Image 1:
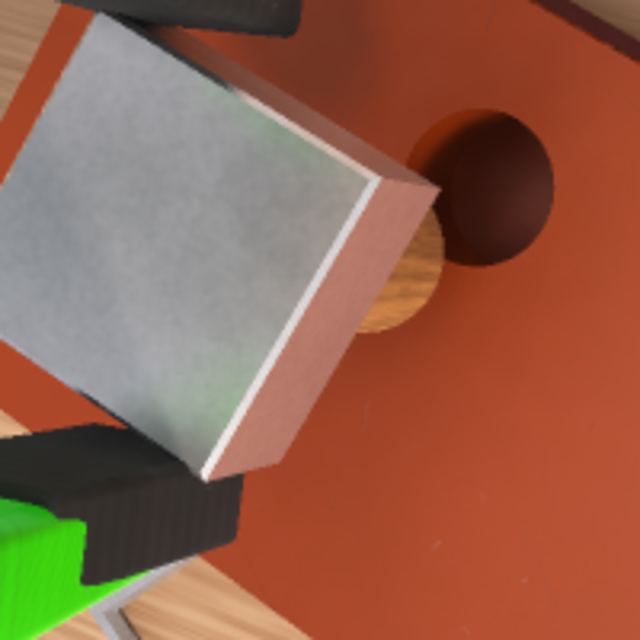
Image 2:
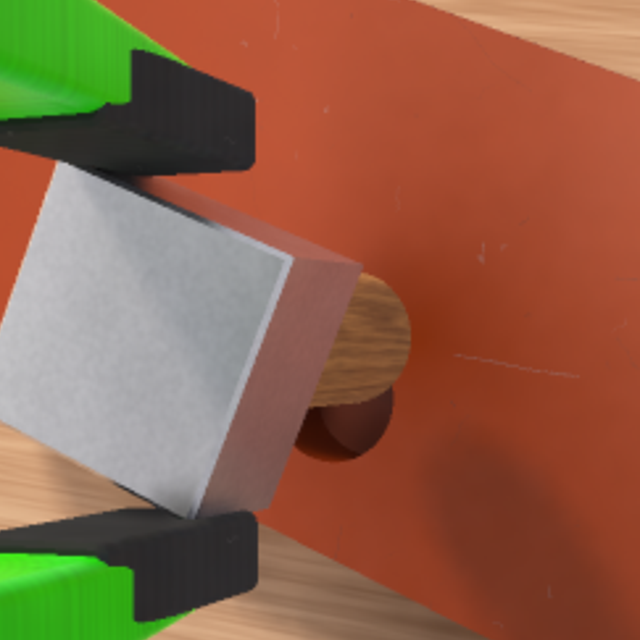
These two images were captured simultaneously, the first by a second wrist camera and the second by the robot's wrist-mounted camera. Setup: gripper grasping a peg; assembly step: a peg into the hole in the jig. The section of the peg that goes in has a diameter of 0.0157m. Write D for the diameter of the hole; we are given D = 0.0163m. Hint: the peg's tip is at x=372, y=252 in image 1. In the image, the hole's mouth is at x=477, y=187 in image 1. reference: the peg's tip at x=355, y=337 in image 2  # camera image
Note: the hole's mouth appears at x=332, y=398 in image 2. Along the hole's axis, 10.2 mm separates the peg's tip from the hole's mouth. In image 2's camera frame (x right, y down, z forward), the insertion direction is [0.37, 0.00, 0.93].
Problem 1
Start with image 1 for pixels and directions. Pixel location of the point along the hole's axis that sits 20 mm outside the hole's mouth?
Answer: x=413, y=179

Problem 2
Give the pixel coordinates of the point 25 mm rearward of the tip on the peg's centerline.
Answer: x=286, y=247

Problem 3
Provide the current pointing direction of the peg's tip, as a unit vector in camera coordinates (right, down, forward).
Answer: [0.32, 0.01, 0.95]

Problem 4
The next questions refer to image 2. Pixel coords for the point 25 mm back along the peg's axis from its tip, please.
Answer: x=264, y=337

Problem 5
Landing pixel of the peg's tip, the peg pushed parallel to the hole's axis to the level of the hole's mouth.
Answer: x=382, y=338

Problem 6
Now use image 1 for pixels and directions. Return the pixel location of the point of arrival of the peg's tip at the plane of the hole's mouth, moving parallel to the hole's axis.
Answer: x=406, y=252

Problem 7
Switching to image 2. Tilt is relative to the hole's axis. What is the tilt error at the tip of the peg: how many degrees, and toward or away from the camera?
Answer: 3° toward the camera

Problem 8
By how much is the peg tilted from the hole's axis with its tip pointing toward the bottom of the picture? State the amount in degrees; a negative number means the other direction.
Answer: -1

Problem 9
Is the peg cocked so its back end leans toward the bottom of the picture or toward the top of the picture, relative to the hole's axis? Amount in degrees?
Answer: 1° down

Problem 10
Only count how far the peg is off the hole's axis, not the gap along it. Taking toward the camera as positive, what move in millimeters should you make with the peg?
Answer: -7 mm

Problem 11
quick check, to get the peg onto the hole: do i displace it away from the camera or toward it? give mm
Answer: away from the camera, 7 mm

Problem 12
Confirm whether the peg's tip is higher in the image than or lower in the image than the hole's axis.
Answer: Higher

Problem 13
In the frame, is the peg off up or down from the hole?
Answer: up

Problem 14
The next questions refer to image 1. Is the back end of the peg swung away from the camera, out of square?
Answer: No

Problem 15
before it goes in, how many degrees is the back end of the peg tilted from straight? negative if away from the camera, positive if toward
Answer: +3°

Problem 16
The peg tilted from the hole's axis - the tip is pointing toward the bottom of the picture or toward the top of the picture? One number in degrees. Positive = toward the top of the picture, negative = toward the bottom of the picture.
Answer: -1
